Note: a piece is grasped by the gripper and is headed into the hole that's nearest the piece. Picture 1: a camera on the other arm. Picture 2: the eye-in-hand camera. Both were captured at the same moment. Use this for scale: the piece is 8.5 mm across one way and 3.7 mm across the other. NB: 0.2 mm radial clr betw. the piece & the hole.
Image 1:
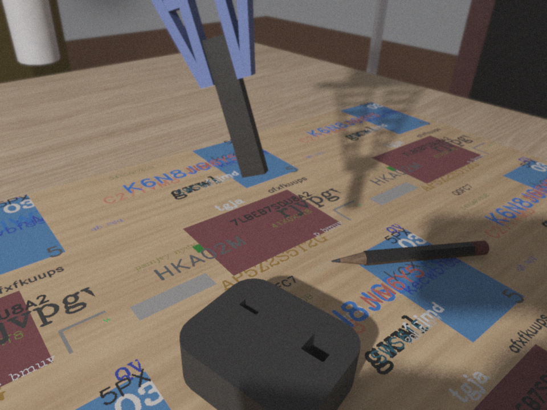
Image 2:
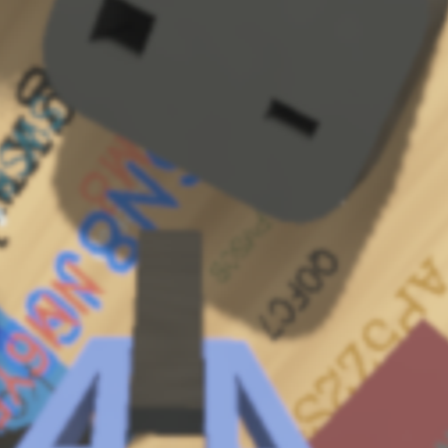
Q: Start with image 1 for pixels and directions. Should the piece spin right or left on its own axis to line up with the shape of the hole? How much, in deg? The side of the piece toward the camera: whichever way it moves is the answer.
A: 20° left
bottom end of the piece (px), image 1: (255, 174)
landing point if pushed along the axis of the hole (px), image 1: (252, 301)
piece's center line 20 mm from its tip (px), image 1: (239, 116)
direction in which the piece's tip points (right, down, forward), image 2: [-0.01, -0.54, 0.84]
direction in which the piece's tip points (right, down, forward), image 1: [0.25, 0.91, 0.32]
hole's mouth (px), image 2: (291, 120)
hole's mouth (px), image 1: (250, 306)
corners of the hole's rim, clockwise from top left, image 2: (272, 97), (320, 122), (309, 144), (262, 119)
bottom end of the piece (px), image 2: (170, 242)
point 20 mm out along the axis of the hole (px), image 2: (255, 149)
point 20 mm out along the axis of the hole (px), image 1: (251, 268)
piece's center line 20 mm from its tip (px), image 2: (168, 312)

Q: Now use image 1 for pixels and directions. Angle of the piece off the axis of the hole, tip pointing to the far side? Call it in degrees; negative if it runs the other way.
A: -13

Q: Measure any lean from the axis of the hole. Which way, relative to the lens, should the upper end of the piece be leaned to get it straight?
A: Toward the lens

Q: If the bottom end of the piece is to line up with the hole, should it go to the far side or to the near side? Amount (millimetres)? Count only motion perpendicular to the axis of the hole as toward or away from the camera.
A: 3 mm to the near side

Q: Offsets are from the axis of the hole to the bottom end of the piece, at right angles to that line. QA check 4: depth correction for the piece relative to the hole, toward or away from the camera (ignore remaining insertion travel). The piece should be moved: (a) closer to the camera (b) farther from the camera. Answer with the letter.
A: a
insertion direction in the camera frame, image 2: [0.32, -0.40, 0.86]
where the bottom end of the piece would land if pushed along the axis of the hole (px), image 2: (291, 140)

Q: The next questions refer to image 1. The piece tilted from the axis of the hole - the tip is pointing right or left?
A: right

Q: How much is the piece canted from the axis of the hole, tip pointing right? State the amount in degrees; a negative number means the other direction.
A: +16

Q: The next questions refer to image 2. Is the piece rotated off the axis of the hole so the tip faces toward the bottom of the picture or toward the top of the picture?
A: up

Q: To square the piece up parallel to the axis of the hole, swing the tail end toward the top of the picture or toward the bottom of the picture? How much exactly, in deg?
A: 8° up

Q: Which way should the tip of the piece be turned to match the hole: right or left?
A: Right
